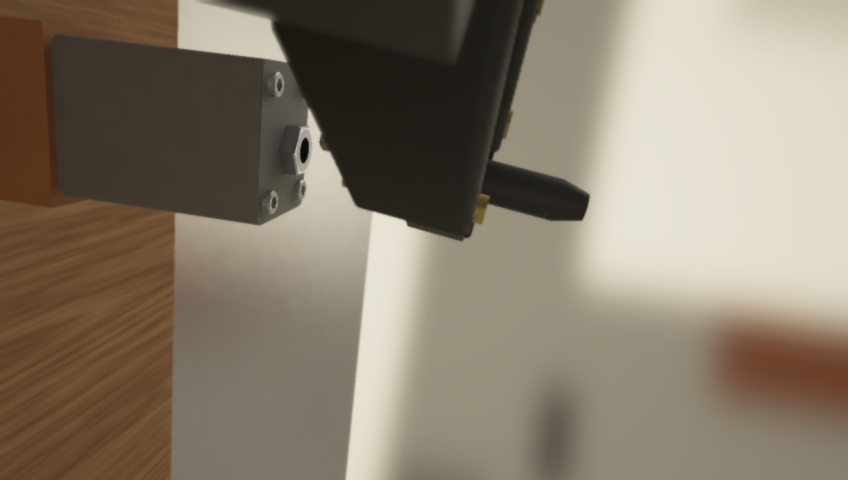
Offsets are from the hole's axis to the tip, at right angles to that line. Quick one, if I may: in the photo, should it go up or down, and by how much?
Down, 3.9 mm
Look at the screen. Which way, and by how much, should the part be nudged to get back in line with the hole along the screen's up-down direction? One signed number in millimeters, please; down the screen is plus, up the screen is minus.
+3.9 mm
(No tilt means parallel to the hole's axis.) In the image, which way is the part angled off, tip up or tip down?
Tip up
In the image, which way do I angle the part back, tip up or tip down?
Tip down
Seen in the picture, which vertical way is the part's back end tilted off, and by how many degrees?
Down, 7°
